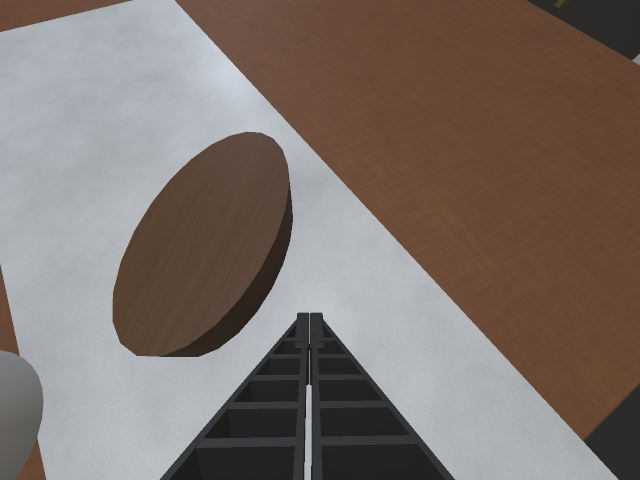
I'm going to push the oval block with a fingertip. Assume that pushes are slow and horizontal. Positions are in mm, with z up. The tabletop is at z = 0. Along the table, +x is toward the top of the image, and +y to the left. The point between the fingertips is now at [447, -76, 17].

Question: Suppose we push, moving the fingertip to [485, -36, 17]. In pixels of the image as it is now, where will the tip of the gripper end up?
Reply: [237, 253]

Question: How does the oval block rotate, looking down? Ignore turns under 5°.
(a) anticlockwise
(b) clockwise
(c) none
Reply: c

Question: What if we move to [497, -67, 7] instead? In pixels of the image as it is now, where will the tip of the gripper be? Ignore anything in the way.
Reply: [296, 241]

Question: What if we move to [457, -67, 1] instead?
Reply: [293, 312]

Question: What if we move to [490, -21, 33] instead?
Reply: [198, 231]
